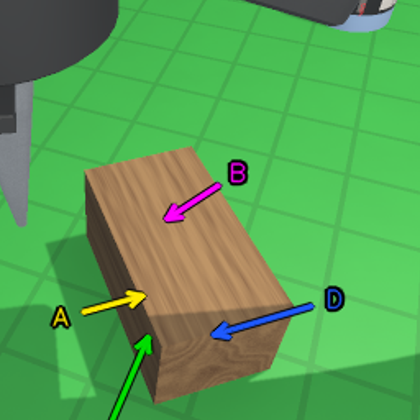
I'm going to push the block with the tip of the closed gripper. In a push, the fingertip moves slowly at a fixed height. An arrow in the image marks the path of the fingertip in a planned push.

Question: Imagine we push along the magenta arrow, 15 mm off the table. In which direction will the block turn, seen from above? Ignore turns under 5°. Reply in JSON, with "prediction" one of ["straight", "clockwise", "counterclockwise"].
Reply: {"prediction": "counterclockwise"}
